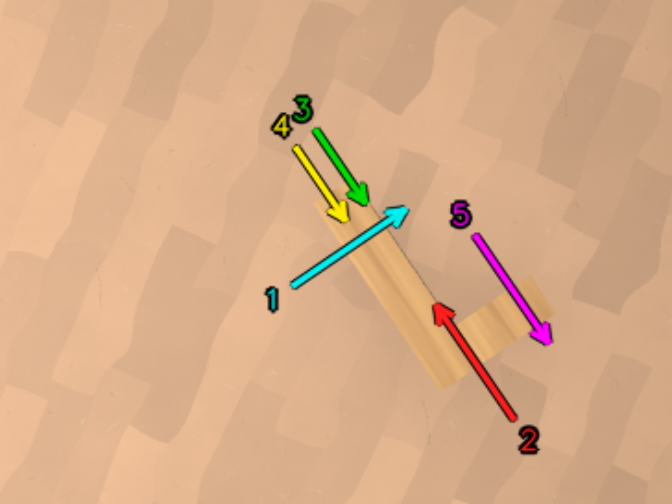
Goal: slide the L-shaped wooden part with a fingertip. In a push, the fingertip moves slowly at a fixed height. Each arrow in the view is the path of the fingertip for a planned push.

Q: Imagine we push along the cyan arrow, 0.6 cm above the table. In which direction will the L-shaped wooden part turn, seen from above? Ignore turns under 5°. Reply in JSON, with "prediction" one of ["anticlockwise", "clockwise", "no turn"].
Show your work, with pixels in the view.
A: The push goes from (293, 285) to (404, 210).
In the view, it goes mostly right.
The center of mass is at (429, 296).
The push's line passes above the center of mass.
Pushing right, above the center of mass, turns it clockwise.
Answer: {"prediction": "clockwise"}
